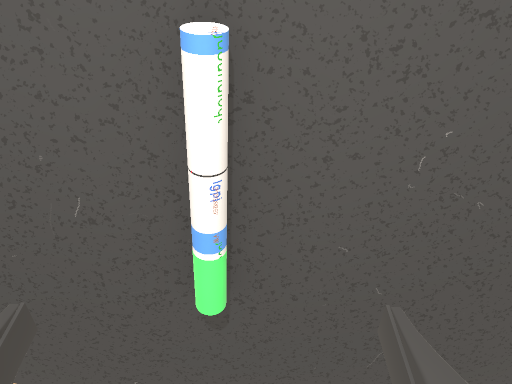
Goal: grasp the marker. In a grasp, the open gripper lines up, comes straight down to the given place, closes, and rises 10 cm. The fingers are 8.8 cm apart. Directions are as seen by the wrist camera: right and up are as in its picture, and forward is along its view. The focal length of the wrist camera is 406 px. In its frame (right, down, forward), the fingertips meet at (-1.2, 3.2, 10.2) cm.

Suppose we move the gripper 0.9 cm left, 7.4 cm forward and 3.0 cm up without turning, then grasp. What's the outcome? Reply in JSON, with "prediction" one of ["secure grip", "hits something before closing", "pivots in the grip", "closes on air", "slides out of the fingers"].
{"prediction": "secure grip"}

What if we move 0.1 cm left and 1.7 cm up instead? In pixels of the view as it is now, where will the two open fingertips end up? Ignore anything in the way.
(29, 247) and (378, 251)
